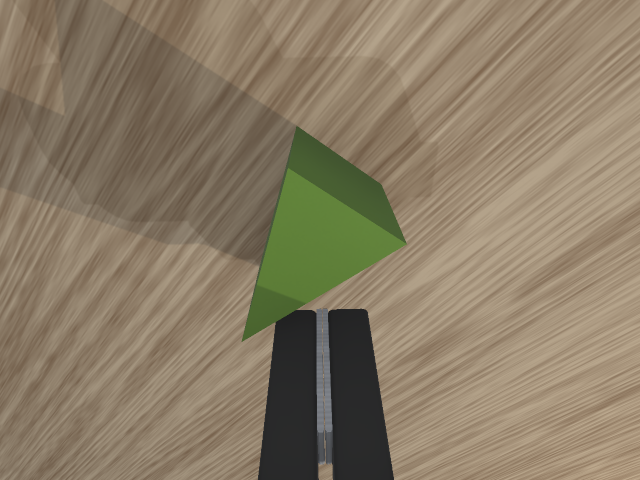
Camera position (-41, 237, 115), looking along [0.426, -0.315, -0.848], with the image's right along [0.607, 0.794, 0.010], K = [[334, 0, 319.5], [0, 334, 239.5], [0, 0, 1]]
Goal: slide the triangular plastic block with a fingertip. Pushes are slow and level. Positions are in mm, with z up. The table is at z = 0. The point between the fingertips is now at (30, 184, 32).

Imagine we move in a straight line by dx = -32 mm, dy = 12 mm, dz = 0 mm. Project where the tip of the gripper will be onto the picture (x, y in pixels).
(291, 251)

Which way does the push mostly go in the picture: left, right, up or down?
up

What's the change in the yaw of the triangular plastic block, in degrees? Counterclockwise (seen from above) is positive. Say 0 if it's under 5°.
-37
